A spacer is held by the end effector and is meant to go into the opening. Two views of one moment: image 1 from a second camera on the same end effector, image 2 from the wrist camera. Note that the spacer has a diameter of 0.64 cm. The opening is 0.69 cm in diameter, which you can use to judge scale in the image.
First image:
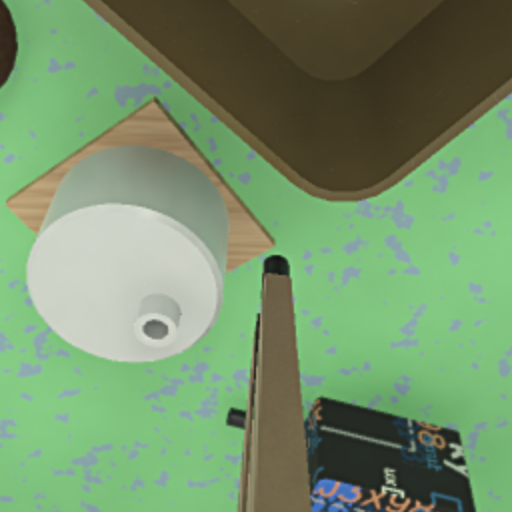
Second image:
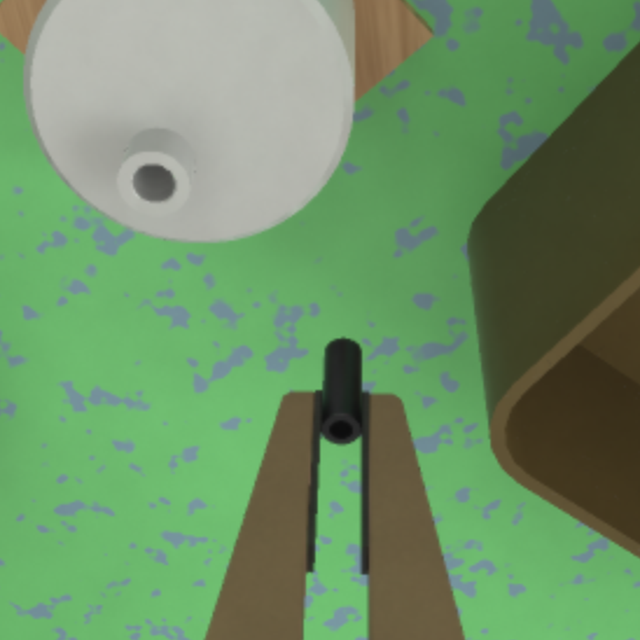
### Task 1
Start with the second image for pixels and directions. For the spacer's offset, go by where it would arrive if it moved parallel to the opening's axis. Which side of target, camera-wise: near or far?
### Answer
Far.
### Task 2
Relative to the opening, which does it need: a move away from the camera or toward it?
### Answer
toward
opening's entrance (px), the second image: (153, 184)
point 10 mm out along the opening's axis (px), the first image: (150, 355)
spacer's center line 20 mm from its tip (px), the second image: (341, 429)
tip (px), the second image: (343, 353)
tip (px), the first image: (276, 265)
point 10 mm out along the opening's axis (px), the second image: (144, 215)
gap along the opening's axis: 6.8 mm
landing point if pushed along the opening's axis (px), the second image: (343, 330)
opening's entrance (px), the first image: (155, 330)
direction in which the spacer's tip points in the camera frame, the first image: [0.06, -0.59, 0.81]
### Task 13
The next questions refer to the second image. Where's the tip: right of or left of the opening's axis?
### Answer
right
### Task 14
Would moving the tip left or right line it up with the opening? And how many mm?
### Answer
left, 34.8 mm
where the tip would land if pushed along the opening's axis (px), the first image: (276, 249)
